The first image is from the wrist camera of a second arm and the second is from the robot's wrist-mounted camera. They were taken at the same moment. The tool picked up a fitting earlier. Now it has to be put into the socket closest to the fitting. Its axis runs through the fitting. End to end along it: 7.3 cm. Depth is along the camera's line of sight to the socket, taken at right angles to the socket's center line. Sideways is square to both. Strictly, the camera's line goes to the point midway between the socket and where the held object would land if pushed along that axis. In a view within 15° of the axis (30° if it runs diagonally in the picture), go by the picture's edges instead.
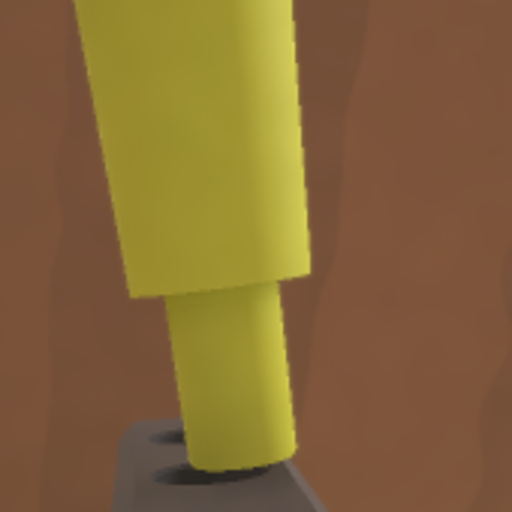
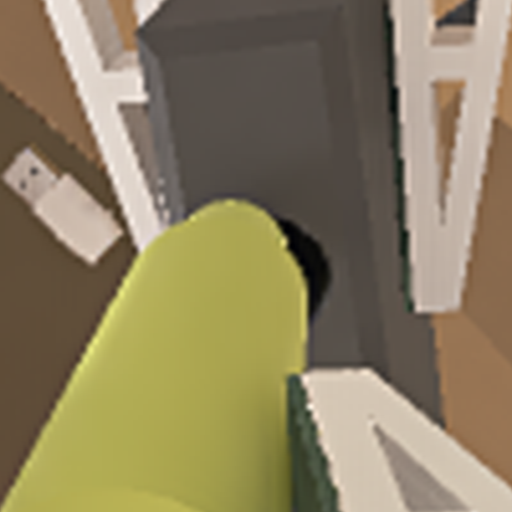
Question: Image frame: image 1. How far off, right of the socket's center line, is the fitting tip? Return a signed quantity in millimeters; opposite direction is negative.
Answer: 3.2
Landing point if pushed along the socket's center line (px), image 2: (235, 245)
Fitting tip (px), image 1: (243, 458)
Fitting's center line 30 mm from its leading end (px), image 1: (195, 94)
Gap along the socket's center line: 1.6 mm
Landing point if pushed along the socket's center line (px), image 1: (244, 476)

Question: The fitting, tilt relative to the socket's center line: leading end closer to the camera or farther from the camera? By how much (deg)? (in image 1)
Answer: 0°
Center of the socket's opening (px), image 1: (210, 471)
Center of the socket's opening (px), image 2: (271, 277)

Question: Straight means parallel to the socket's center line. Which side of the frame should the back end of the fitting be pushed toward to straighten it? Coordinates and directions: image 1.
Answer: Right
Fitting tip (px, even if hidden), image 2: (232, 251)
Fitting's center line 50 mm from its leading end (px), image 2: (167, 471)

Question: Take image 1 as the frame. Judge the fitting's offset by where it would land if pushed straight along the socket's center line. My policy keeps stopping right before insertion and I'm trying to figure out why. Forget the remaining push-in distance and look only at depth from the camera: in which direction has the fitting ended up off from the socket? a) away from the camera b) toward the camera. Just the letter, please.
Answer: b

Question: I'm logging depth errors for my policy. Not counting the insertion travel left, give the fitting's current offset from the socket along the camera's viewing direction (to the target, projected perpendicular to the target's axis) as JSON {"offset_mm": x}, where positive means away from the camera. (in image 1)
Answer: {"offset_mm": -3.3}
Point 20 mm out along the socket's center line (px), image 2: (241, 353)
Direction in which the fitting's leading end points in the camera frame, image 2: [0.08, -0.44, 0.90]

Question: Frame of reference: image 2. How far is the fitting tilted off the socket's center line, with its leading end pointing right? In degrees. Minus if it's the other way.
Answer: -3

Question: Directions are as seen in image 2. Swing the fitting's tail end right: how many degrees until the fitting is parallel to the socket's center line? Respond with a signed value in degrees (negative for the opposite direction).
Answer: -3
